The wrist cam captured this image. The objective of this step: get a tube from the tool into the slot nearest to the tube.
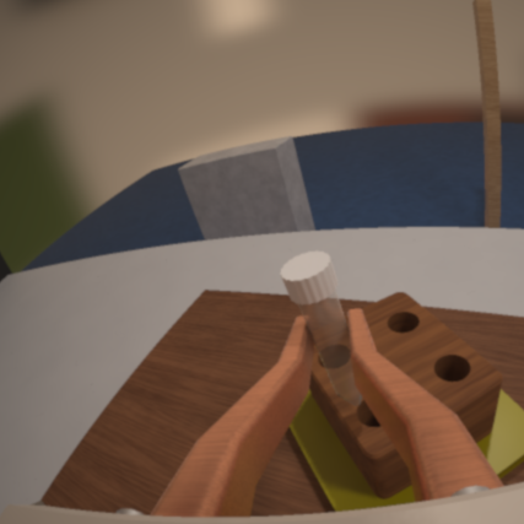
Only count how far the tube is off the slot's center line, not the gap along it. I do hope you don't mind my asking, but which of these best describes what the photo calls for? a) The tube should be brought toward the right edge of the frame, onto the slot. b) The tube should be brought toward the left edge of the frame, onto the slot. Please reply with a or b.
a
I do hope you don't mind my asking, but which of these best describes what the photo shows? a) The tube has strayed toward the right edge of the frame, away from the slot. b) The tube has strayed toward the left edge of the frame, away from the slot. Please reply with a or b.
b
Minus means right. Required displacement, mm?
-6.3 mm
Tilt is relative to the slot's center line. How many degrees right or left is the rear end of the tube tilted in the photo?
4° left.
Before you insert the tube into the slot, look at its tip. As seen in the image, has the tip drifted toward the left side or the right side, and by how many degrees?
The right side, 4 degrees
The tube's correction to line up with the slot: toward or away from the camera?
Toward
